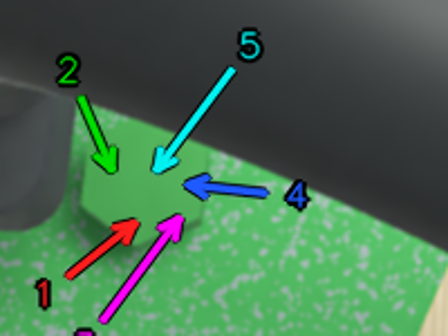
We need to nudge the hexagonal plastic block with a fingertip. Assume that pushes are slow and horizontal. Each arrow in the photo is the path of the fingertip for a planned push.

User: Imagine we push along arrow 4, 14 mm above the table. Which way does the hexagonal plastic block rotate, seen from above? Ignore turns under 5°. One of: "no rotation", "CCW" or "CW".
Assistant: no rotation
